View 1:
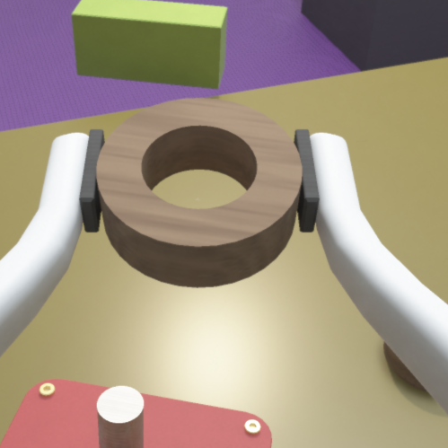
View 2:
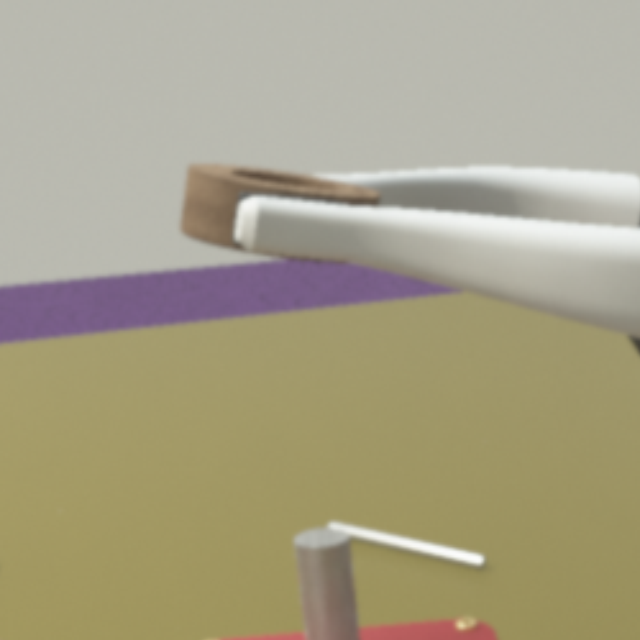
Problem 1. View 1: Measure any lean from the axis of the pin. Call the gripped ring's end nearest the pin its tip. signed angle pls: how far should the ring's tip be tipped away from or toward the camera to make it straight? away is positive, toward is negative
-15°
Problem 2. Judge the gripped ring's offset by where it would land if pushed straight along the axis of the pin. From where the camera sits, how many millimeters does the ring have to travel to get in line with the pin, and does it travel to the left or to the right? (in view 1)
15.0 mm, to the left
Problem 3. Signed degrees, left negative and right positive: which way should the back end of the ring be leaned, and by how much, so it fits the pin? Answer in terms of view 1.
+3°
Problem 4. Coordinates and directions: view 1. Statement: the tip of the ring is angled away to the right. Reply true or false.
true
